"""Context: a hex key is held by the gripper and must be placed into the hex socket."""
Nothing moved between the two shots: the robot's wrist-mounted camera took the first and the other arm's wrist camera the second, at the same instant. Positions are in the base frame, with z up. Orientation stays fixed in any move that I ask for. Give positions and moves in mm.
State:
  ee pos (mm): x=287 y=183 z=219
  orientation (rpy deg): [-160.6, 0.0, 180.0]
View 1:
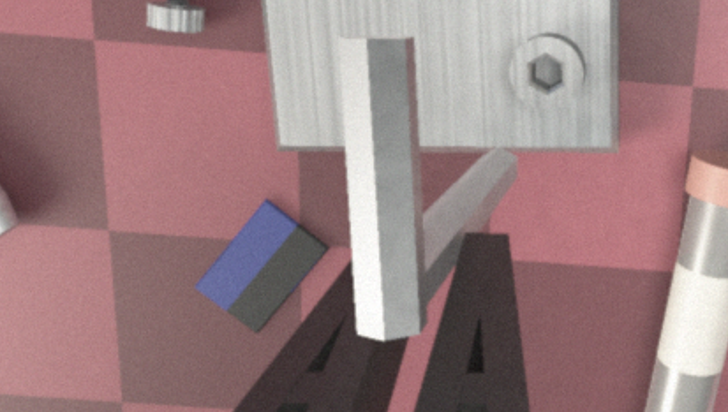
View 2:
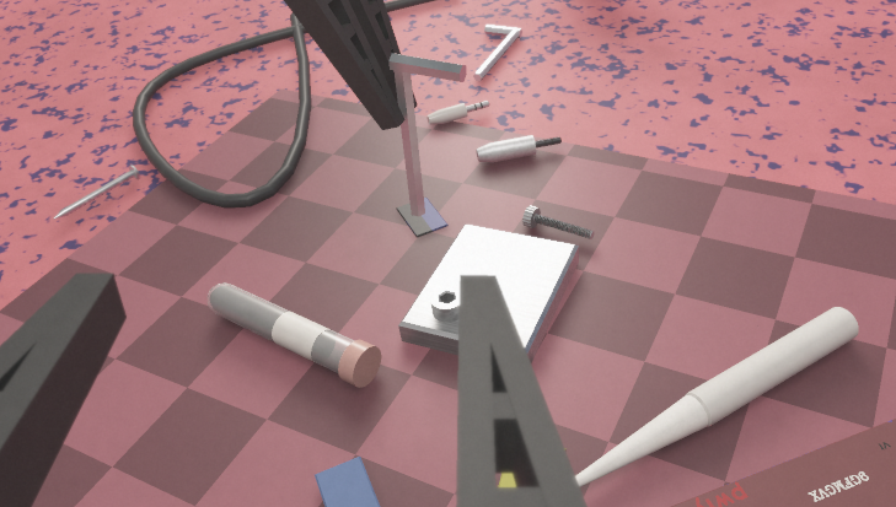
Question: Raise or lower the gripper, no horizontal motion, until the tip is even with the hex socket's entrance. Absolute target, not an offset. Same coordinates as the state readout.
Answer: x=287 y=183 z=182
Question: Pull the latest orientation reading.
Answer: [-160.6, 0.0, 180.0]
